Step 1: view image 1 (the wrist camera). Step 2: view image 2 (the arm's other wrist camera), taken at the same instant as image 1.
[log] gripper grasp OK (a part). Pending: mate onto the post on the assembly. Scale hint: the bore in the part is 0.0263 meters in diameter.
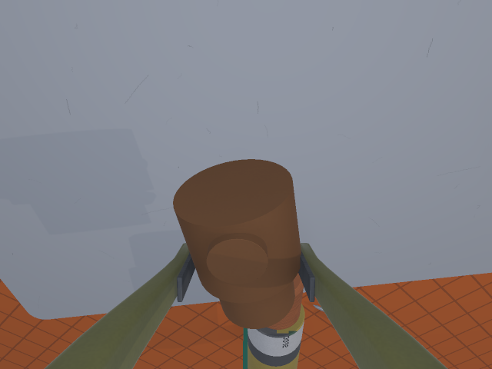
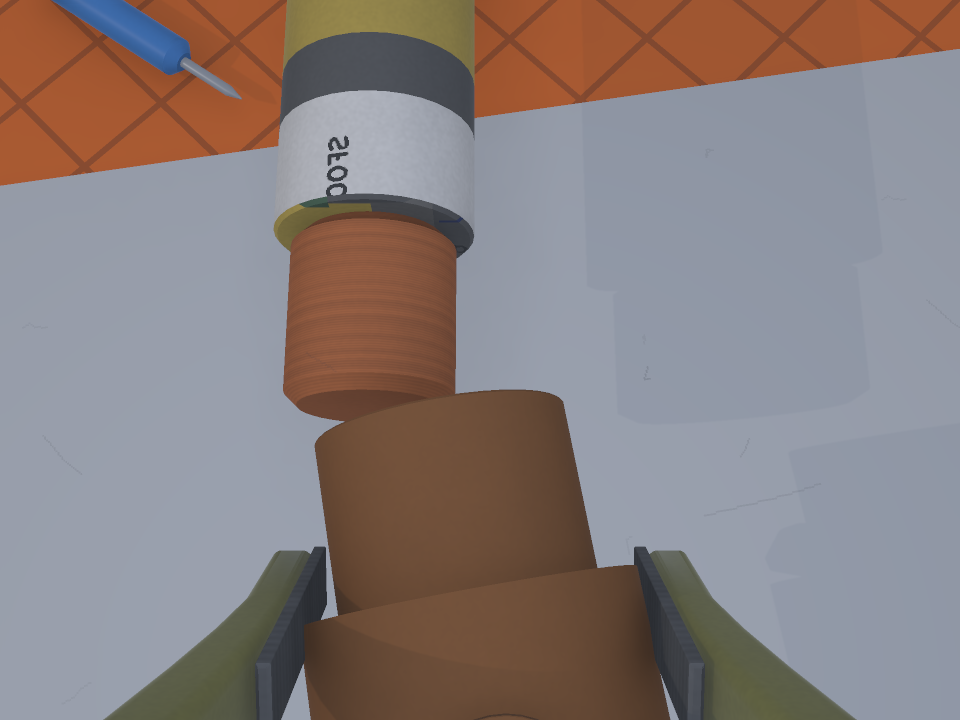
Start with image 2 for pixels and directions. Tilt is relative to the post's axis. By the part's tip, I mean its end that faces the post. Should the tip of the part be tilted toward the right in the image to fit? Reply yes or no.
yes
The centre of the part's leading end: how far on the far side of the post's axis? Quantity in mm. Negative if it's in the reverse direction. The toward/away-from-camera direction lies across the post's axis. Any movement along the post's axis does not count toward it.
-18.0
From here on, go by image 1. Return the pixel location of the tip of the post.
x=278, y=276
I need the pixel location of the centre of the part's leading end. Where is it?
x=257, y=295
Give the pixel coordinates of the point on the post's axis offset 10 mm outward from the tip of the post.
x=279, y=261
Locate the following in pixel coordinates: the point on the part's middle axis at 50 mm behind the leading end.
x=236, y=204
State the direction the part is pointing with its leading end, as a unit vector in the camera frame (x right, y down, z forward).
[0.18, 0.84, 0.51]
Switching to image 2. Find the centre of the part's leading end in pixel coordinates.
x=439, y=425
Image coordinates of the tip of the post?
x=369, y=407
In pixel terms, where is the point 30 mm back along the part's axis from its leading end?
x=480, y=660
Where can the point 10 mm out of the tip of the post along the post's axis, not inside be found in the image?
x=367, y=474
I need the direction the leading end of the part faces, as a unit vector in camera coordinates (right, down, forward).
[-0.18, -0.95, 0.26]
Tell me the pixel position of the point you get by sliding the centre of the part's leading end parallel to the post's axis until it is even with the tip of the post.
x=440, y=377
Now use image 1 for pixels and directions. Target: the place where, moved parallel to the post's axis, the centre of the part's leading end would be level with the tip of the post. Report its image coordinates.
x=257, y=305
